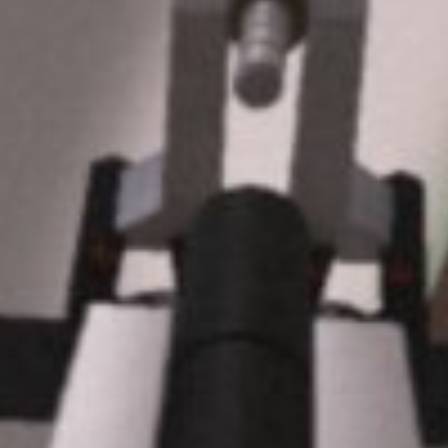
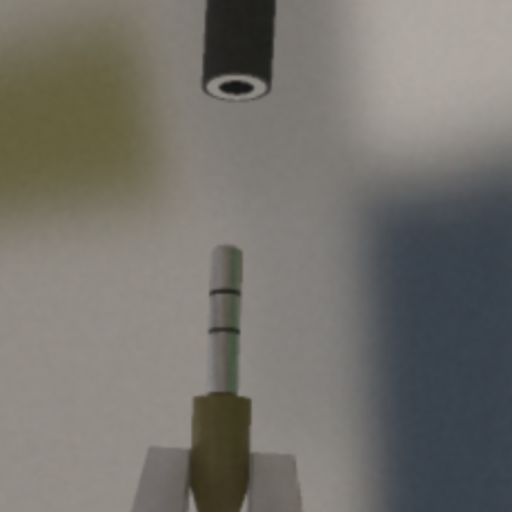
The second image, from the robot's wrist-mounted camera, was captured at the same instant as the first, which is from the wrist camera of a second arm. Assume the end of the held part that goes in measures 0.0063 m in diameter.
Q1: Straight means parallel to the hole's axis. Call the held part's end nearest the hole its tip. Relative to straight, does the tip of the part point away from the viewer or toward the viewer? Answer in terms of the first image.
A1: toward
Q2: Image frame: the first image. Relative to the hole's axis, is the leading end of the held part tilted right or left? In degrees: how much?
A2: Left, 1.1 deg
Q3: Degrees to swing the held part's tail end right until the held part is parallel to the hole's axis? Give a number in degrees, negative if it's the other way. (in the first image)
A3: -1.1
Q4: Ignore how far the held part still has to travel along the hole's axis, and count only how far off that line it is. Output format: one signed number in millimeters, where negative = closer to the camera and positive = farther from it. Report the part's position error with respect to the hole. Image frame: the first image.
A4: -5.5
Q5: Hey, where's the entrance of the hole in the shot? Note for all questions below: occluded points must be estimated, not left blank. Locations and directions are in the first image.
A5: [249, 238]
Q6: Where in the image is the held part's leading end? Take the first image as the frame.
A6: [257, 87]
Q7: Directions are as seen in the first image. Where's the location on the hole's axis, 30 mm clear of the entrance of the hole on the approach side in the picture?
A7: [257, 125]
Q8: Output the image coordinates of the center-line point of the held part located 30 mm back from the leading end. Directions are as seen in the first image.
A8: [267, 19]
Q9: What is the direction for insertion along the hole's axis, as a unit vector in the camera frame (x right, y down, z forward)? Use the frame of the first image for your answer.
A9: [-0.11, 0.53, -0.84]
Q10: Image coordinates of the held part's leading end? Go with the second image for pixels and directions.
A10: [227, 247]
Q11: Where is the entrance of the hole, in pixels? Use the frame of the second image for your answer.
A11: [236, 87]
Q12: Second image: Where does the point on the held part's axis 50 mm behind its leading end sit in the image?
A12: [218, 501]
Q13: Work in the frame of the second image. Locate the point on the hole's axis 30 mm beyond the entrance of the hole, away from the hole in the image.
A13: [228, 246]
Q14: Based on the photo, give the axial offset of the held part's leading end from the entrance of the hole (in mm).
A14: 28.9 mm
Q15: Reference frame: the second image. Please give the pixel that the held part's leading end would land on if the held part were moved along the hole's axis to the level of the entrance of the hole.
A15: [234, 99]
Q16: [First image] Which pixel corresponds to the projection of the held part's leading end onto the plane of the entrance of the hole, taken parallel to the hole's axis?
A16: [250, 193]
